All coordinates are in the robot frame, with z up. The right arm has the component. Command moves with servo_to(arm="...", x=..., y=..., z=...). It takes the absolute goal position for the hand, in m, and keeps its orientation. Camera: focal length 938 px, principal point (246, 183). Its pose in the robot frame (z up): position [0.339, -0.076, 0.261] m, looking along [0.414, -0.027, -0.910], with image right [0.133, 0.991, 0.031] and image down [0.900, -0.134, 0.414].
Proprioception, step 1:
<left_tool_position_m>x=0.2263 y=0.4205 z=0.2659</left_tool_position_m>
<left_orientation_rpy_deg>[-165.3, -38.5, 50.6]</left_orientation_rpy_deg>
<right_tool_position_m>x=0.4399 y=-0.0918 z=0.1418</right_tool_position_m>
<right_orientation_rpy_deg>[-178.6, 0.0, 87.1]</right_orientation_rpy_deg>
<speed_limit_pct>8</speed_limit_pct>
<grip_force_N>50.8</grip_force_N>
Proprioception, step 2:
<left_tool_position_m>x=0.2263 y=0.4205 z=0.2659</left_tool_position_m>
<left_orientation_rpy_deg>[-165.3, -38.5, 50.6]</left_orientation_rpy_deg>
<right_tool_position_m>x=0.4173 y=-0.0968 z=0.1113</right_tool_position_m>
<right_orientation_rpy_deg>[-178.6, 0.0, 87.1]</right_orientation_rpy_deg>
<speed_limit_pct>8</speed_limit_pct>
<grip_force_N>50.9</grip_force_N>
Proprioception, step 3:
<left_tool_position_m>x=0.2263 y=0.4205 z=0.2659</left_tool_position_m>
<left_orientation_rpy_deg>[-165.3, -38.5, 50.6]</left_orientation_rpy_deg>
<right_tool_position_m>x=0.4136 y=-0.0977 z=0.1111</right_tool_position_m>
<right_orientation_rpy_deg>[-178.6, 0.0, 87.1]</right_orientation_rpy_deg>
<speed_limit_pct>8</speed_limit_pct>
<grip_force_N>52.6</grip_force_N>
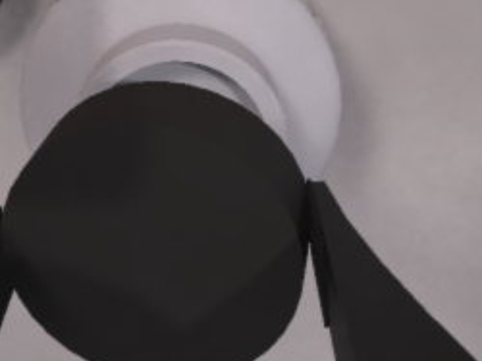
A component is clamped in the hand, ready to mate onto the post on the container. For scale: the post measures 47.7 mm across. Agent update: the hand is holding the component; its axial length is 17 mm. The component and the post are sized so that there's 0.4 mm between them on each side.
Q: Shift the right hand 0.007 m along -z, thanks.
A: servo_to(arm="right", x=0.4136, y=-0.0977, z=0.1041)

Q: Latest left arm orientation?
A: [-165.3, -38.5, 50.6]

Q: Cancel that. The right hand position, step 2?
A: x=0.4173 y=-0.0968 z=0.1113
